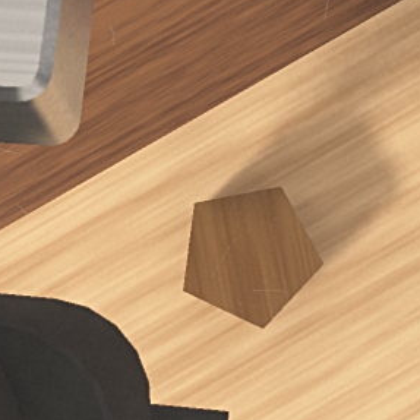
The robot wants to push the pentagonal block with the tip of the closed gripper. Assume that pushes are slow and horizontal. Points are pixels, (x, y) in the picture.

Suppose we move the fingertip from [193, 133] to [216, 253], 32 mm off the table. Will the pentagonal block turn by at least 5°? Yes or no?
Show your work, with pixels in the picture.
In the picture, it goes mostly down.
The center of mass is at [250, 253].
The push's line passes left of the center of mass.
Pushing down, left of the center of mass, turns it counterclockwise.
Answer: Yes
